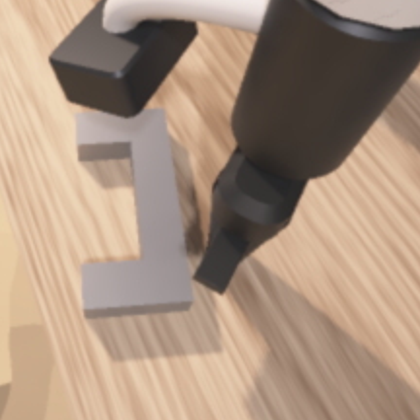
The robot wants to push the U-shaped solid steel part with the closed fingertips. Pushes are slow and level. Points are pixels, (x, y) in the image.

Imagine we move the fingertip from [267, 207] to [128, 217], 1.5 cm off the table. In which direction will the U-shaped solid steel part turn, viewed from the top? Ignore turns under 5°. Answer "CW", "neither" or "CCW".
CW
